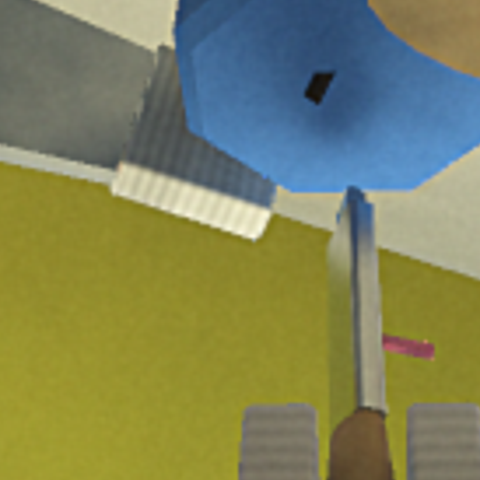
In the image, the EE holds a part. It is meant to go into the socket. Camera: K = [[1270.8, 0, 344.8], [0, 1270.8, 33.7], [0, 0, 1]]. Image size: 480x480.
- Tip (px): [349, 192]
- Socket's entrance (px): [317, 86]
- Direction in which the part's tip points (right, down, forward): [-0.02, -0.59, 0.81]
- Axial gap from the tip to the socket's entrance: 8 mm
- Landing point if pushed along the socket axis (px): [349, 138]

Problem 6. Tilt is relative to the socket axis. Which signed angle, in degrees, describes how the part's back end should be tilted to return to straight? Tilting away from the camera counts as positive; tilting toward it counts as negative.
+6°

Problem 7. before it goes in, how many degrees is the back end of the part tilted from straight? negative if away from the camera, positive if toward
+6°

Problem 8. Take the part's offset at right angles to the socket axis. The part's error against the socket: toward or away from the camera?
Away

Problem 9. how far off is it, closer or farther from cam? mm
farther, 8 mm

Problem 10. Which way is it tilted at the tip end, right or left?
left

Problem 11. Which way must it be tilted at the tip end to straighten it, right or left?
right

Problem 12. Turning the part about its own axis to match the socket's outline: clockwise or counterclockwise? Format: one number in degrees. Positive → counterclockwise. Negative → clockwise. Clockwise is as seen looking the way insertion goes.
-2
